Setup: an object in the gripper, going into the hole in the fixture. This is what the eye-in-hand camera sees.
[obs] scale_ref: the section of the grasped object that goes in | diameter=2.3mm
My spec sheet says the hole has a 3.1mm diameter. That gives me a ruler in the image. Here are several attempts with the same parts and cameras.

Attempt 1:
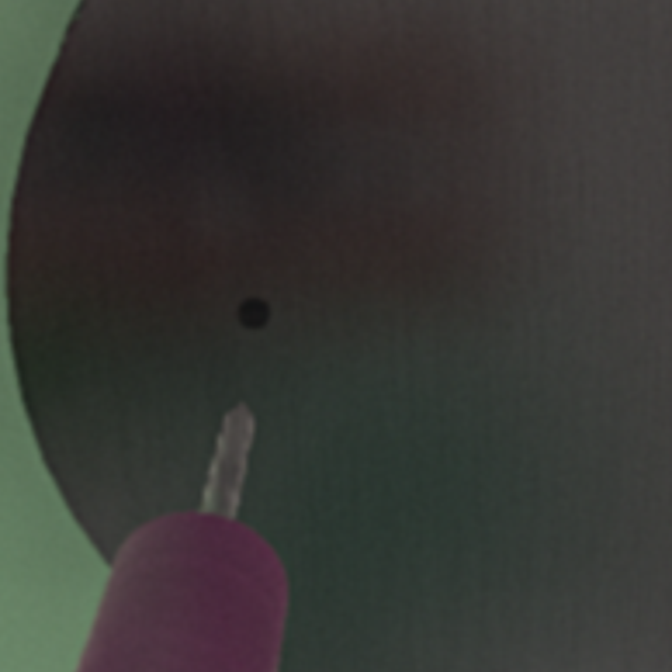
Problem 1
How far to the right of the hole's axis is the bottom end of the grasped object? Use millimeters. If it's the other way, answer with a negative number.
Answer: -1.5
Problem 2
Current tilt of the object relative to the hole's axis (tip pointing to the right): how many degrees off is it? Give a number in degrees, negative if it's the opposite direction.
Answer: 7
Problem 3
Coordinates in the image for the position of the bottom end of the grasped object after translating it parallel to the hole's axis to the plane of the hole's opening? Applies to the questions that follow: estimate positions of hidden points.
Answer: (236, 311)
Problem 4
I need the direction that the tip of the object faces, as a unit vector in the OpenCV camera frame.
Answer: [0.18, -0.26, 0.95]

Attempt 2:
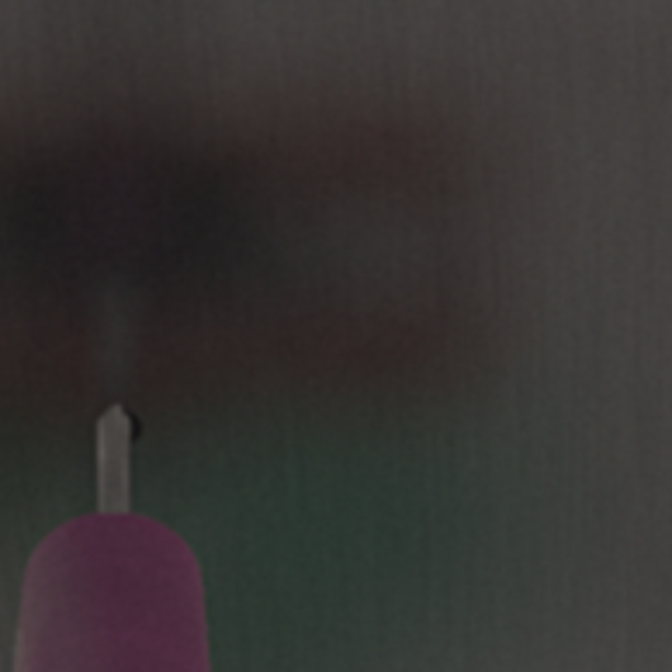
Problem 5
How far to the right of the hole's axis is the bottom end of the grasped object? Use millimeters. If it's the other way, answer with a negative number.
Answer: -0.6
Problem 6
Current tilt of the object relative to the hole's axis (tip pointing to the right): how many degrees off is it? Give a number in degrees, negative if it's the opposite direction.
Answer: 0
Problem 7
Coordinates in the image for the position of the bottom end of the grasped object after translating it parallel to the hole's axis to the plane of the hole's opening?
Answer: (114, 403)
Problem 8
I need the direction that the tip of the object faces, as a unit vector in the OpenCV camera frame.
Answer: [0.01, -0.26, 0.97]

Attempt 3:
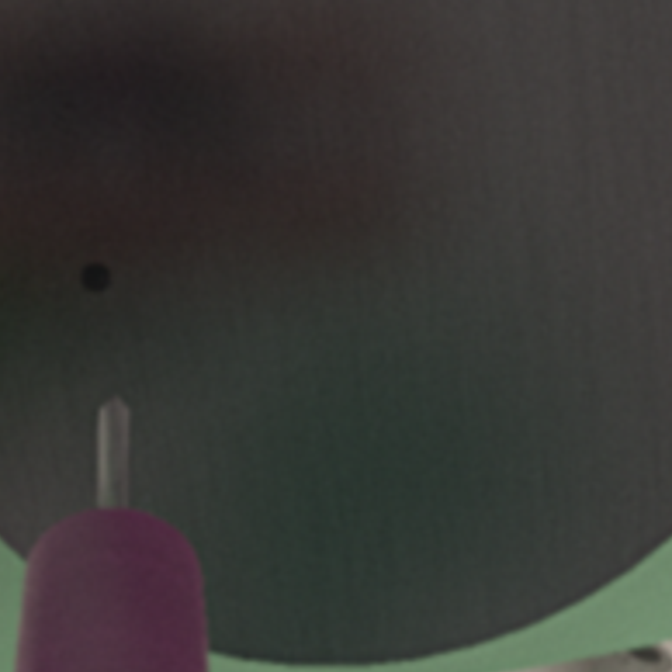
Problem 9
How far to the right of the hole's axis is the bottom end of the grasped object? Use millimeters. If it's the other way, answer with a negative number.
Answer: 1.9
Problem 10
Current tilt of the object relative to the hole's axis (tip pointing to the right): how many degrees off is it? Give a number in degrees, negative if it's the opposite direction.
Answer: 0
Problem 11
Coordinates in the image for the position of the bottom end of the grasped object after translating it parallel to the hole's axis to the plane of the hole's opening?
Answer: (116, 267)
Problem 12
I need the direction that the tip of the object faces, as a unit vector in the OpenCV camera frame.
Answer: [0.01, -0.28, 0.96]

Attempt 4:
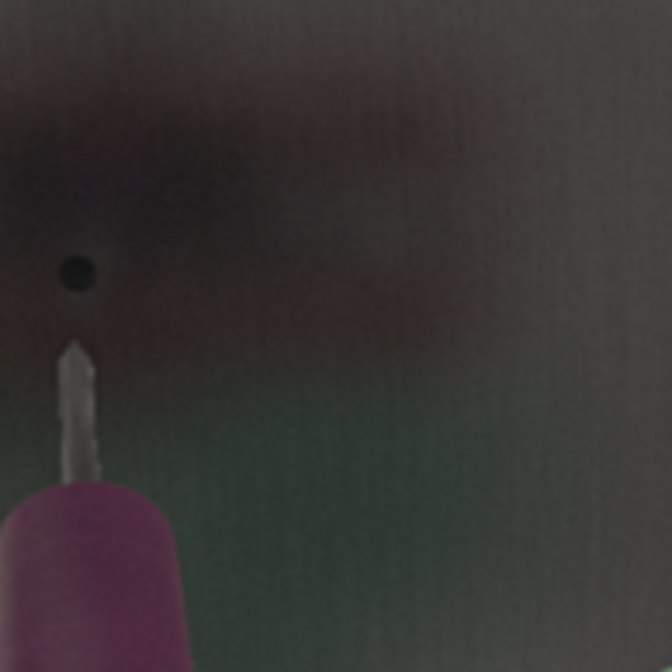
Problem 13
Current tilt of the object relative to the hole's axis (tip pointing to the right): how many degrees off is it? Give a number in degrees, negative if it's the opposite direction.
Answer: -3
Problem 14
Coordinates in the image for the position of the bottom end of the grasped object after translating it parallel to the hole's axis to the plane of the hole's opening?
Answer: (75, 328)
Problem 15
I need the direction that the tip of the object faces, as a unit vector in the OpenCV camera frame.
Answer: [-0.04, -0.36, 0.93]

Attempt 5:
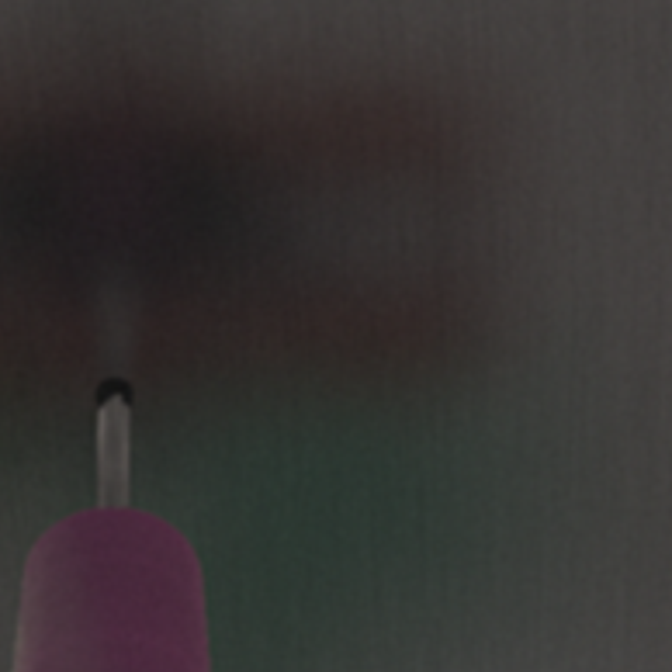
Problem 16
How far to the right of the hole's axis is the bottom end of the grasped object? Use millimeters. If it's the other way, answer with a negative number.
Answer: 0.0
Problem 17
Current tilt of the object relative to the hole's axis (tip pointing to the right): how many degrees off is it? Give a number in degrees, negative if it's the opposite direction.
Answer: 0
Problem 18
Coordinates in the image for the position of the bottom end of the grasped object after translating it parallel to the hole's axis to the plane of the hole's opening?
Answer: (114, 395)
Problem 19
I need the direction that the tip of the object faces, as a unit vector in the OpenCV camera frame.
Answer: [0.01, -0.28, 0.96]

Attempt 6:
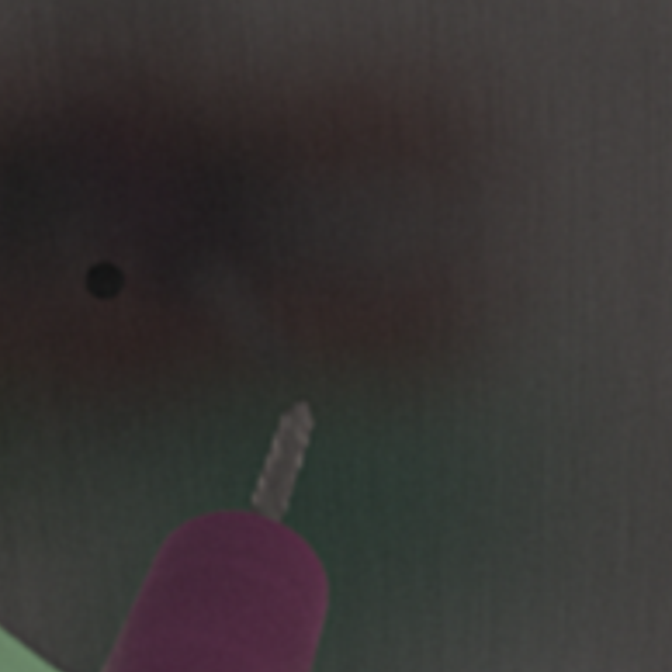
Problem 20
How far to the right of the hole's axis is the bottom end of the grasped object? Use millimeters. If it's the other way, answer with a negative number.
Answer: 14.0
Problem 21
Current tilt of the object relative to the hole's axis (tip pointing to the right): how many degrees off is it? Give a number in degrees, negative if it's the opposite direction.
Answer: 14
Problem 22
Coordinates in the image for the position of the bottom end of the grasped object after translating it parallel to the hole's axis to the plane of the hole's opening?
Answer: (300, 388)
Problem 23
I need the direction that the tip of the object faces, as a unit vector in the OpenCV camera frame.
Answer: [0.26, -0.27, 0.93]
